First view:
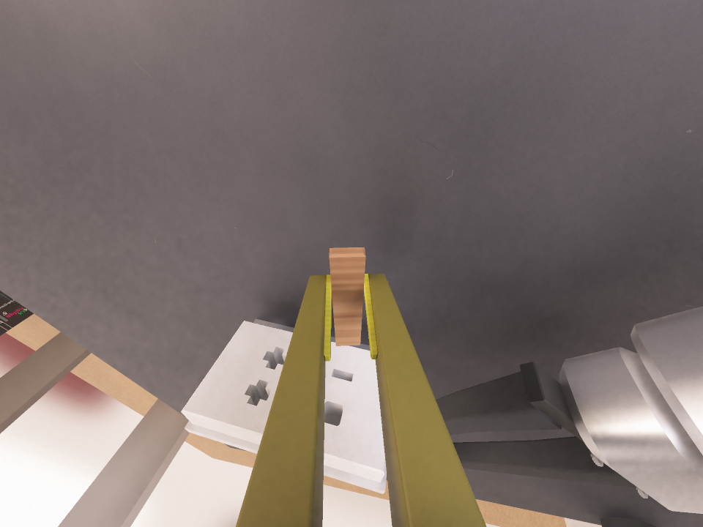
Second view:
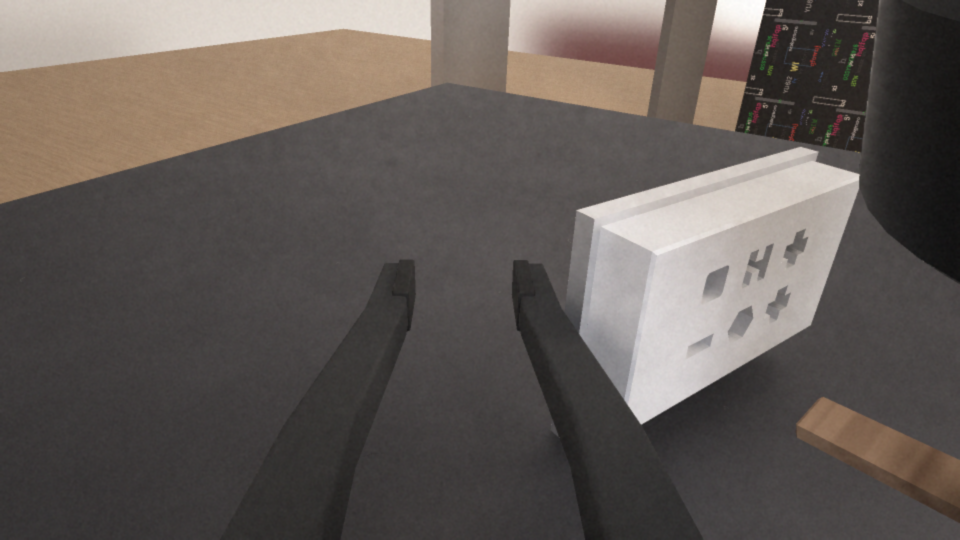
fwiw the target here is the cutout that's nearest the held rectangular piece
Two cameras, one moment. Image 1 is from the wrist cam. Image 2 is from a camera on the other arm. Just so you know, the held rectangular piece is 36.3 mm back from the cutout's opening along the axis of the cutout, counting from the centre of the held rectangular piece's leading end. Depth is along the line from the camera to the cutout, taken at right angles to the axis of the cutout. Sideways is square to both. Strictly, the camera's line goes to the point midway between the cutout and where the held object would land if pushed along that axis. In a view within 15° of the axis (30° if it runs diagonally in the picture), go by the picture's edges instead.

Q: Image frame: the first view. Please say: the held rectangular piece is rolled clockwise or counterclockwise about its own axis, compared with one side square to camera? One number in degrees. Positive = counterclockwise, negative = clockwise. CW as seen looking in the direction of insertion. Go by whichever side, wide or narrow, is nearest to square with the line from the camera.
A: 2
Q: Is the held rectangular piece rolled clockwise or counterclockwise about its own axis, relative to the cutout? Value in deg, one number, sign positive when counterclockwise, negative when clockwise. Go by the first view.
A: 16
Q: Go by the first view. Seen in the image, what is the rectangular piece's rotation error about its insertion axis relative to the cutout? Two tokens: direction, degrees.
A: anticlockwise 16
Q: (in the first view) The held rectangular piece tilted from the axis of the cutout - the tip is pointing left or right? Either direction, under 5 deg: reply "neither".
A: neither
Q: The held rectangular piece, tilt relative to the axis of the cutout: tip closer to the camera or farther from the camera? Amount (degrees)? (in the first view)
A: farther, 5 deg
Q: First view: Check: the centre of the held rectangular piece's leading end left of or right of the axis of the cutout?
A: right
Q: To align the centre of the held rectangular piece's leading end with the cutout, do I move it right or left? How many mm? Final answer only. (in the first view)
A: left, 1.8 mm
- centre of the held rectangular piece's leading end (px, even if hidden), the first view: (347, 342)
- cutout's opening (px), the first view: (342, 375)
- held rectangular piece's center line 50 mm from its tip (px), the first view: (347, 279)
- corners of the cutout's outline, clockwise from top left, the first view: (333, 368), (353, 373), (351, 381), (331, 376)
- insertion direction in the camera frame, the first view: [-0.05, 0.76, 0.64]
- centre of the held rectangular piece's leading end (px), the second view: (806, 415)
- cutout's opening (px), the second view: (699, 346)
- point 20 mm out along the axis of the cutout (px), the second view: (756, 380)
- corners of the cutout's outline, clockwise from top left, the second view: (688, 346), (713, 333), (710, 346), (684, 359)
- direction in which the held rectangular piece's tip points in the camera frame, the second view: [-0.61, -0.32, 0.73]
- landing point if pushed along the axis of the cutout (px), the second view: (695, 349)
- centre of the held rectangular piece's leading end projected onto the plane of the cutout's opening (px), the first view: (345, 375)
